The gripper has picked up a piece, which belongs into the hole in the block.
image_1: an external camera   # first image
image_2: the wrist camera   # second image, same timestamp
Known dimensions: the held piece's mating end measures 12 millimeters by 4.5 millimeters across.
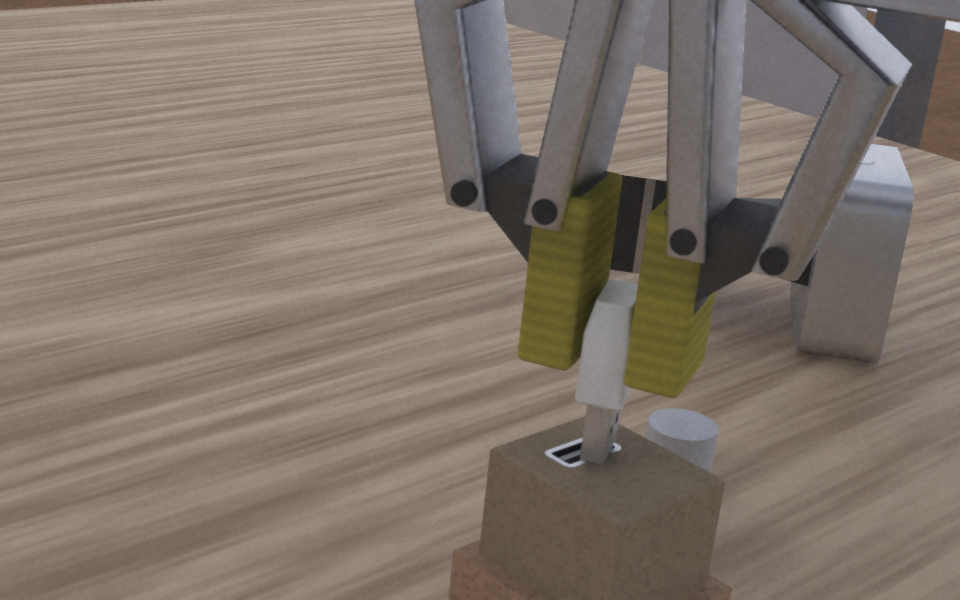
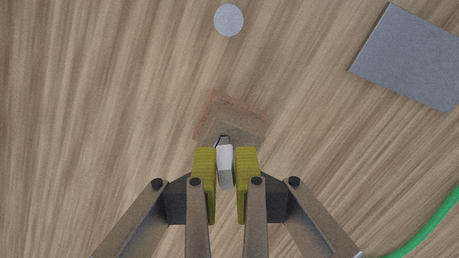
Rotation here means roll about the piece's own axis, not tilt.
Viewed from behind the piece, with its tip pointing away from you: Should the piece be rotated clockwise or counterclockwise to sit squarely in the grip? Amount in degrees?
Clockwise, 6°

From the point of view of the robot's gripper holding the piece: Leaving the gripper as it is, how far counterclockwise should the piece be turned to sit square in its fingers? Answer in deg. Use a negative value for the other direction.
-6

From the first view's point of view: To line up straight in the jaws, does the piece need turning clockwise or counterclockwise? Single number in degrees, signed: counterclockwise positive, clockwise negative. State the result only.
-6
